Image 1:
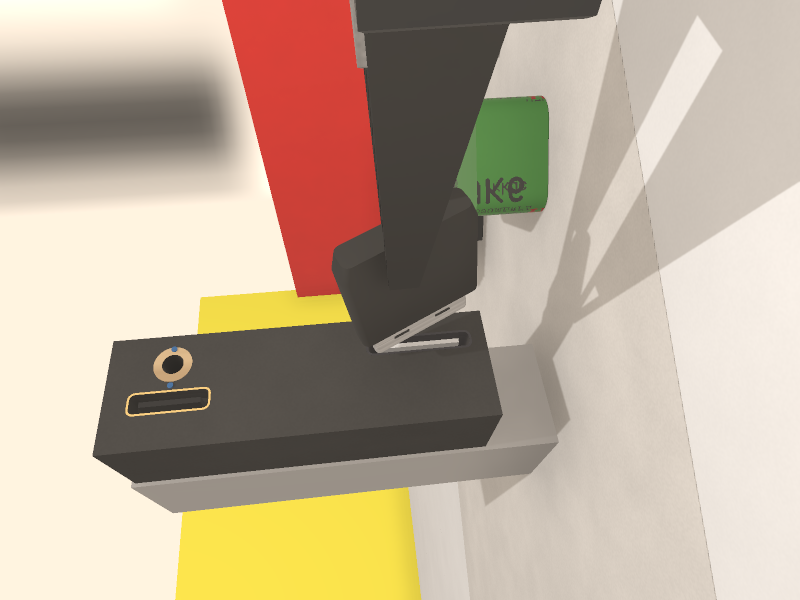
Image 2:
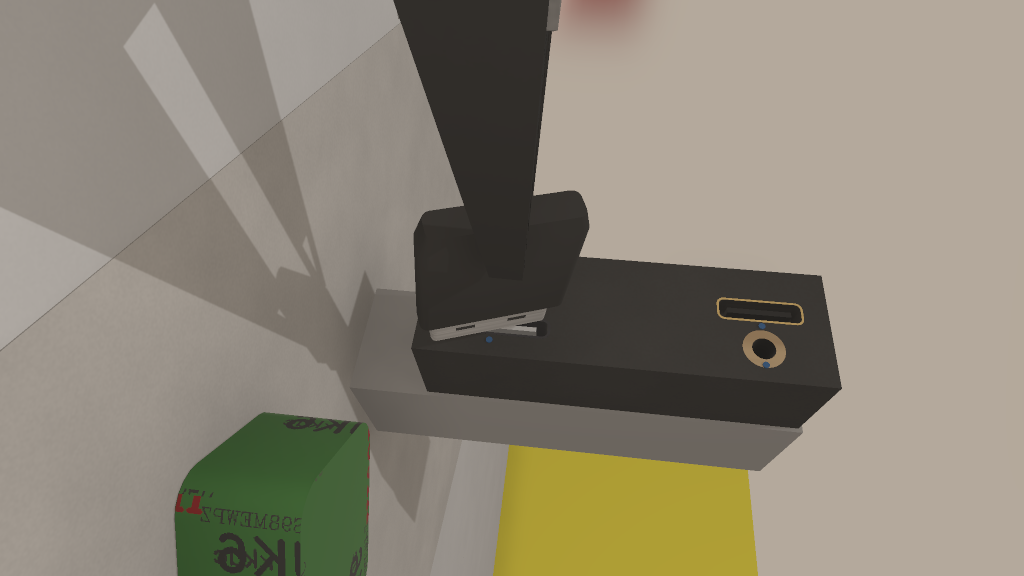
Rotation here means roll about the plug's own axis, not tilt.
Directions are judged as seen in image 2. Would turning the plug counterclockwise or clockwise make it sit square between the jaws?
clockwise
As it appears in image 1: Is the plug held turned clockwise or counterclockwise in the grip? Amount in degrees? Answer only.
counterclockwise, 22 degrees
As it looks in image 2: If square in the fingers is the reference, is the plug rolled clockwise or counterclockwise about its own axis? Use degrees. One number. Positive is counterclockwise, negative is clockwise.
22
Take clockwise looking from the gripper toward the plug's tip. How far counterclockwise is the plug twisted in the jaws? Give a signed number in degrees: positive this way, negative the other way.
22
